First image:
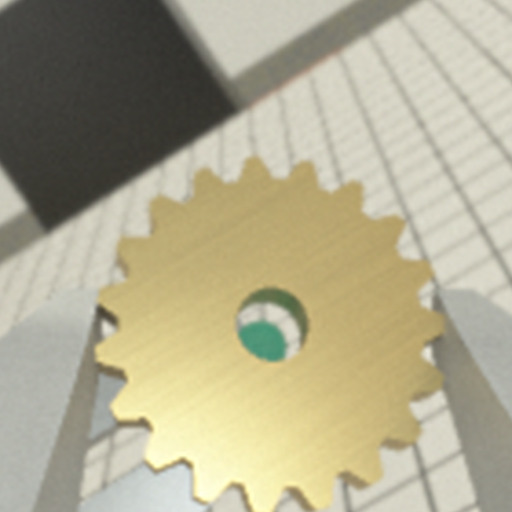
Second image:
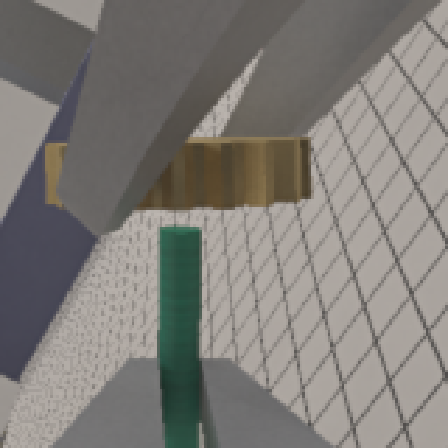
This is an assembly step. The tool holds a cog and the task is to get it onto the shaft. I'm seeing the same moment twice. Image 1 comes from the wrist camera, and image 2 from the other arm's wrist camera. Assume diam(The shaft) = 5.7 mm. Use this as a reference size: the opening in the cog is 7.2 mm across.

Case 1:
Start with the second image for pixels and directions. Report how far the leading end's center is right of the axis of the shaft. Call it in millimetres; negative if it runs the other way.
-0.2

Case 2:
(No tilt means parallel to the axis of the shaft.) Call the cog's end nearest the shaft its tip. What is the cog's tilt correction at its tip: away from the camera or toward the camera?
The tip needs 3.4° away from the camera.

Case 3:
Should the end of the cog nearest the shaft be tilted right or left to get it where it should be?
left

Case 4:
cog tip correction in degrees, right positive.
-1.7

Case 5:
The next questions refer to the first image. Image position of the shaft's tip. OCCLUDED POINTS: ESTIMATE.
[260, 347]

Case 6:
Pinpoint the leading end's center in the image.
[265, 338]

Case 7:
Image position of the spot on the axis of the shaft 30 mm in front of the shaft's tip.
[278, 302]

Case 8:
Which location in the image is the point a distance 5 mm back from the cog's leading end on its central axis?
[269, 329]

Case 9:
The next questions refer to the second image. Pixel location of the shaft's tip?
[179, 229]

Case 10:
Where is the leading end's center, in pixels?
[178, 198]

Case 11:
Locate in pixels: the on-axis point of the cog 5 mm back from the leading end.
[177, 160]

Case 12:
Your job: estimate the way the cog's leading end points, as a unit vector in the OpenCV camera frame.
[0.03, 1.00, 0.02]

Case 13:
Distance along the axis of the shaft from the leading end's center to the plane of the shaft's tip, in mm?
4.0 mm

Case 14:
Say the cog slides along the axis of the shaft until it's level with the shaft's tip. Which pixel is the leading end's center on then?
[178, 228]

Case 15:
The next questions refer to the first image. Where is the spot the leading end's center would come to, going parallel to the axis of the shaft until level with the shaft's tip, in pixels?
[263, 343]

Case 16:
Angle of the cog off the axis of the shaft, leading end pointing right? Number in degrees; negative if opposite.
-2.2

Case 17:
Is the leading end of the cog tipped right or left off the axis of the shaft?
left
